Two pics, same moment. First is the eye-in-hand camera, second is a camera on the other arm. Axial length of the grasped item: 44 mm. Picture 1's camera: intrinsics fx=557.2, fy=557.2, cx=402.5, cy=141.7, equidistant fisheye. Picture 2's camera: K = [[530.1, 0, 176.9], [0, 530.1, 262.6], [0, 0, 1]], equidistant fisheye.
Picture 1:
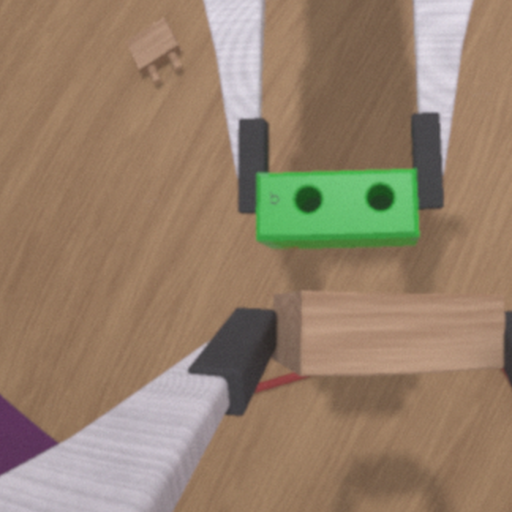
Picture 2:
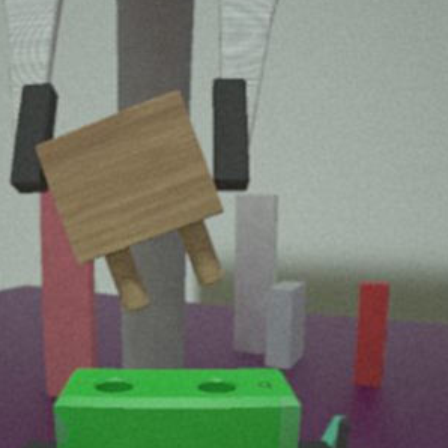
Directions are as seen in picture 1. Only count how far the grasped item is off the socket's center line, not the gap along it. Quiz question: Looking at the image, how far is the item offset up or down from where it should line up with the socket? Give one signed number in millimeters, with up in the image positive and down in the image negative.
-32.7 mm

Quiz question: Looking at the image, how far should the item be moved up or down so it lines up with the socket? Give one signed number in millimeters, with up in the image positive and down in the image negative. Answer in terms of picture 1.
+32.7 mm

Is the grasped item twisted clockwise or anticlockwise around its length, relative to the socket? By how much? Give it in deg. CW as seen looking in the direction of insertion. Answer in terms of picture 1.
3 degrees clockwise

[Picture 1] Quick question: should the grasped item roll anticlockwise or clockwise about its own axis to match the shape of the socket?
anticlockwise

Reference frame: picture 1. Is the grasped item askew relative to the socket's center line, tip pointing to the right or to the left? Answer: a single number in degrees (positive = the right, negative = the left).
-20

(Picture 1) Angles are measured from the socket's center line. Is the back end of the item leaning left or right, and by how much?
Right, 20°

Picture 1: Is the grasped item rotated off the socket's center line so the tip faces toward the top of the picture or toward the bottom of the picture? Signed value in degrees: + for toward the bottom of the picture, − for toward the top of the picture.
1

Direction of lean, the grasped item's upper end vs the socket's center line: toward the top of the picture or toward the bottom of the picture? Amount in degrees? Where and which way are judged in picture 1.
1 degree up
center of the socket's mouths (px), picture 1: (344, 198)
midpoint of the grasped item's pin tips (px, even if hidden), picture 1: (337, 326)
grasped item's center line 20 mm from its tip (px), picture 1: (363, 329)
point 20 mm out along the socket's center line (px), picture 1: (337, 181)
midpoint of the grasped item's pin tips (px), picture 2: (174, 295)
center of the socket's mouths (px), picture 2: (165, 385)
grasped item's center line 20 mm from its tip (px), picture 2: (145, 217)
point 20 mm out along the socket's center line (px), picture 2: (164, 278)
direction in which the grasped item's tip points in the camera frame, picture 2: [0.34, 0.93, 0.11]
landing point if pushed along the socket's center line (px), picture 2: (174, 339)
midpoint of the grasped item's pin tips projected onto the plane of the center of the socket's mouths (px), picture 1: (341, 324)
